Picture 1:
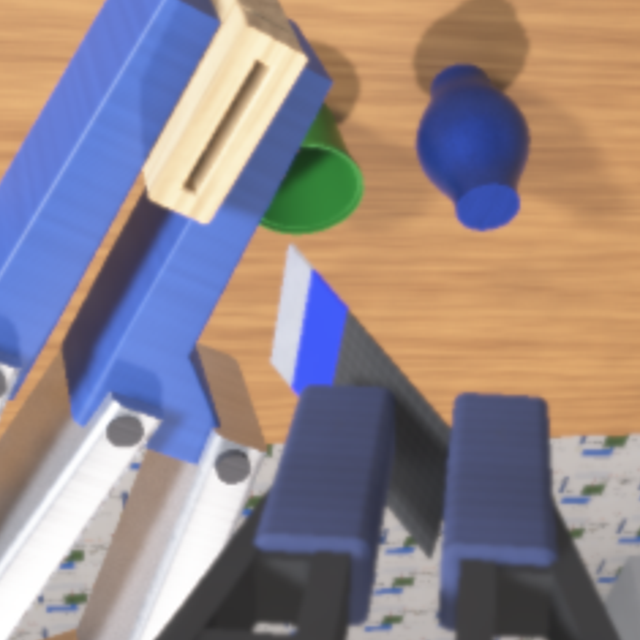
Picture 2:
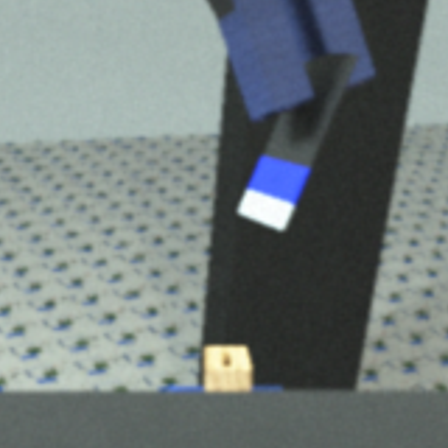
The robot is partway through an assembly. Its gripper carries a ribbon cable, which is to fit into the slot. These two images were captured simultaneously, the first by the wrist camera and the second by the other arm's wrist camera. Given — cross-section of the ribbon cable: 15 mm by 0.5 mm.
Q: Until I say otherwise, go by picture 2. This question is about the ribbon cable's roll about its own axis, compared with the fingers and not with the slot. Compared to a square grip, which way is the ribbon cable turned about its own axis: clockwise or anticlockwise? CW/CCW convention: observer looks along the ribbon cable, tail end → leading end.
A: clockwise
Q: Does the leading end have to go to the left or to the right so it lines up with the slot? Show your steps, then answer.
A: Leading end at [260, 220], slot at [226, 357]
Gap along the axis ≈ 23.6 mm
Pushed straight in, it lands at [258, 363]
Its miss has a component of 31.9 px to the right
Scale that way ≈ 5.85 px/mm
Offset = 31.9 / 5.85 = 5.5 mm
Answer: left
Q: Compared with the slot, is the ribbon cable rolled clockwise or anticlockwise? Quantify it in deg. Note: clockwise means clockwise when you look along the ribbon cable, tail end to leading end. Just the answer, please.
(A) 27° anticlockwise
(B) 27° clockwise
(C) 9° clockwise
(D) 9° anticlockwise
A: A
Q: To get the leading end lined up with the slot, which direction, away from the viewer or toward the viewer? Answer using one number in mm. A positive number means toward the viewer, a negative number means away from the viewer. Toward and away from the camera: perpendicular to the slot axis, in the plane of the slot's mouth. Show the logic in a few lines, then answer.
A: Picture 2: leading end at [260, 220], slot at [226, 357]
Picture 1: leading end at [281, 305], slot at [226, 129]
Let g be the gap along the axis, d the offset away from picture 2's camera, and s the offset to the right in picture 2
s ≈ 5.4 mm
In picture 2 it looks 22.3 mm out along the axis: 0.98 g + 0.17 d = 22.3
In picture 1 it looks -0.4 mm across the axis (right is positive): 0.75 d + 0.66 s = -0.4
Solving: g = 23.7 mm, d = -5.3 mm
Answer: -5.3
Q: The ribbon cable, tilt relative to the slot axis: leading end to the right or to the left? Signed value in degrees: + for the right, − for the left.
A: -23
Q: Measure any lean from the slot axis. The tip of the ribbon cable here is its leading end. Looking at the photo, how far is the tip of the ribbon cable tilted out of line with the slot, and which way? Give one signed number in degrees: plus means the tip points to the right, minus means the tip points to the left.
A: -23°
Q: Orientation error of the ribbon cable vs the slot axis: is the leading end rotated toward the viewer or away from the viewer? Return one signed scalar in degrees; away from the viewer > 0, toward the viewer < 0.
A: -2
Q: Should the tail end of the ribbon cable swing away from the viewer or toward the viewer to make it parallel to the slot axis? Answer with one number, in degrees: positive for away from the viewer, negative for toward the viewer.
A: -2
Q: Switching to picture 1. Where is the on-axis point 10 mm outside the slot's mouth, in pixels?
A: [241, 172]
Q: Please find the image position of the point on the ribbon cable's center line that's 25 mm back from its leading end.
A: [424, 478]
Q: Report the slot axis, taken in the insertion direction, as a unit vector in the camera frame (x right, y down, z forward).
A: [-0.28, -0.61, 0.74]
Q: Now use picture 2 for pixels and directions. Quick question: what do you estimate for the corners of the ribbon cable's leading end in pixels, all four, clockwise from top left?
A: [239, 212], [281, 228], [283, 229], [241, 213]
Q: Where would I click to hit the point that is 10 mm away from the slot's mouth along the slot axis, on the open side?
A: [227, 300]
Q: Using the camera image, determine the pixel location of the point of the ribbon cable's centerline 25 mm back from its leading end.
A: [323, 74]
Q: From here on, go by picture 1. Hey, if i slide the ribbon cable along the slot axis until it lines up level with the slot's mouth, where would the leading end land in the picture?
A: [243, 191]
